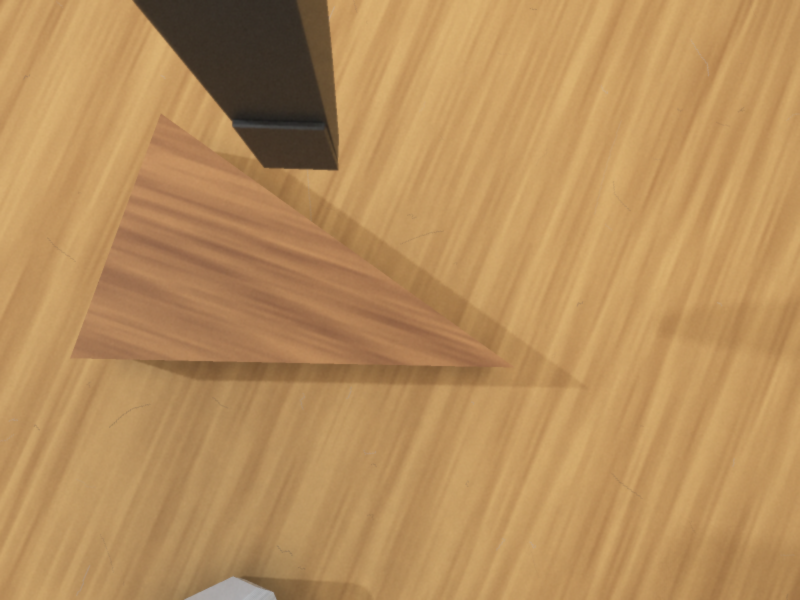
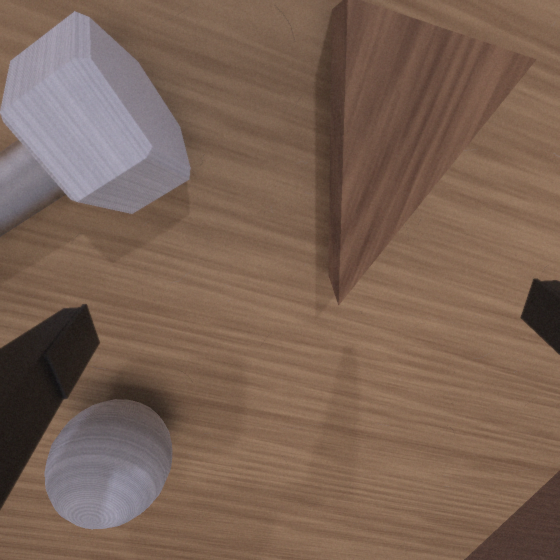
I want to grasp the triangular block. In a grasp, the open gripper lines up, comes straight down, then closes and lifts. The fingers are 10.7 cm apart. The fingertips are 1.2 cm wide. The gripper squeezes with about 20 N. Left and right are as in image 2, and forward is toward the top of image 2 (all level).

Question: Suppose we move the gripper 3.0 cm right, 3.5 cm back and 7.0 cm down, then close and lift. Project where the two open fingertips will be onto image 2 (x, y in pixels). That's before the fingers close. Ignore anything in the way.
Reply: [239, 293] and [471, 280]

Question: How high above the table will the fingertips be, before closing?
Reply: 3.4 cm

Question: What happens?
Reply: The fingers miss it, and close on air.
